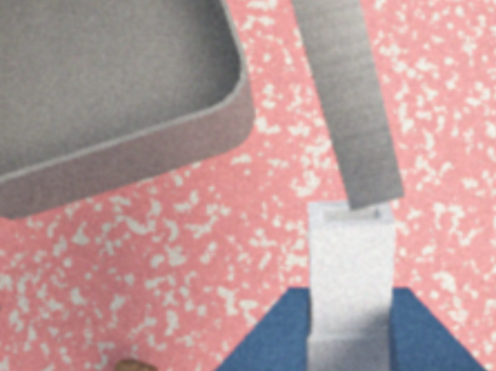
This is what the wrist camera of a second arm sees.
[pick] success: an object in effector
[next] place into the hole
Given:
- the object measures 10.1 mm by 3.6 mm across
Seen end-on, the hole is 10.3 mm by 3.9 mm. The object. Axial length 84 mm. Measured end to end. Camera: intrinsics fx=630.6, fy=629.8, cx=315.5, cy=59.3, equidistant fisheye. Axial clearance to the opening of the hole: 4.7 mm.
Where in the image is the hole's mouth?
(350, 213)
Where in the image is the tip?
(376, 198)
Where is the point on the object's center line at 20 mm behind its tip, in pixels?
(351, 101)
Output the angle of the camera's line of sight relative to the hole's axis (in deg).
55
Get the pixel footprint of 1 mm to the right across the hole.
5.5
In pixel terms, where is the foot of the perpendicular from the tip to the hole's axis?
(351, 192)
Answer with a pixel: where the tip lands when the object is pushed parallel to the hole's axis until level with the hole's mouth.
(375, 220)
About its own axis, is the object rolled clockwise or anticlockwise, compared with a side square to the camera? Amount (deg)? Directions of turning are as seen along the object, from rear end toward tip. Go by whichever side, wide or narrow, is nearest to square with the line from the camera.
0 degrees
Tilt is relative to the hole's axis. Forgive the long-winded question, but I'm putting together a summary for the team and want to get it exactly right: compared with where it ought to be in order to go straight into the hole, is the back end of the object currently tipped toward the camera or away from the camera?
Toward
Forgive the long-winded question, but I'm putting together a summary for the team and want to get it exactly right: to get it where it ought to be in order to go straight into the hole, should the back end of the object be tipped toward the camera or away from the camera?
Away
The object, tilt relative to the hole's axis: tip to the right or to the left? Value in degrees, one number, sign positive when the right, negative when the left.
+13
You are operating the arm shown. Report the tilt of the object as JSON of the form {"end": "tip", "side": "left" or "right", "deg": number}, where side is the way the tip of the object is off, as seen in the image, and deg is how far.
{"end": "tip", "side": "right", "deg": 13}
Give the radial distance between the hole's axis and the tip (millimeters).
5.0
